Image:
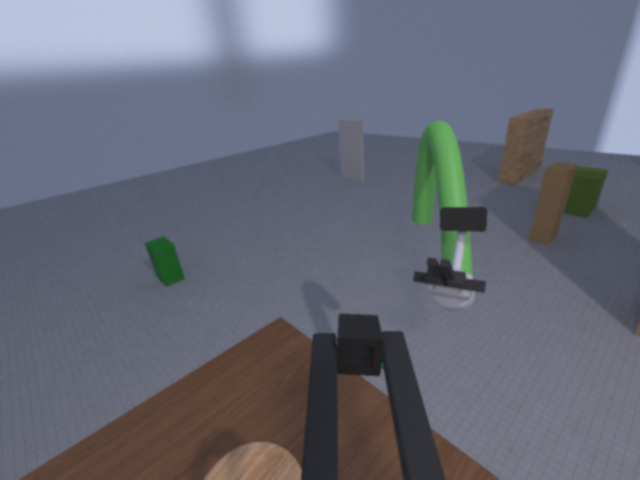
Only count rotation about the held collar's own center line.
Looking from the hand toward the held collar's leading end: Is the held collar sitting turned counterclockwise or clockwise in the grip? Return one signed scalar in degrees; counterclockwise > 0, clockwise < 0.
-5
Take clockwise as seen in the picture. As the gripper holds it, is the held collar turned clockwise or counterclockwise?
clockwise
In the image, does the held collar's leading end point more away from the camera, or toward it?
away
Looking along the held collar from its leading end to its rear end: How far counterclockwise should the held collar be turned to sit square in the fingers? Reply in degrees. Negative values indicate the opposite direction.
-5
